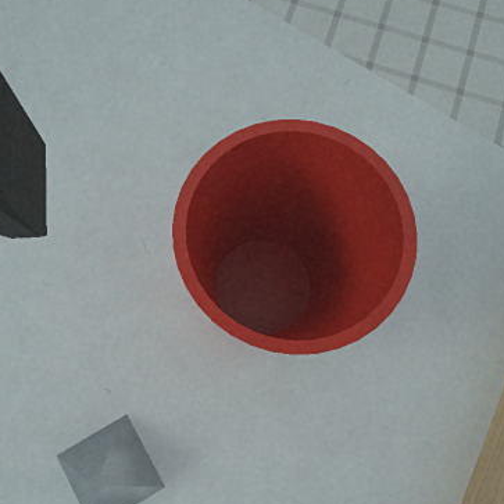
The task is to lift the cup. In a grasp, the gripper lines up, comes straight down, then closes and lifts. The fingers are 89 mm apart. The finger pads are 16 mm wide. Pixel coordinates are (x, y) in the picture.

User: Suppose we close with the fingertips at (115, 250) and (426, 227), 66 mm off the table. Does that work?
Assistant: Yes.
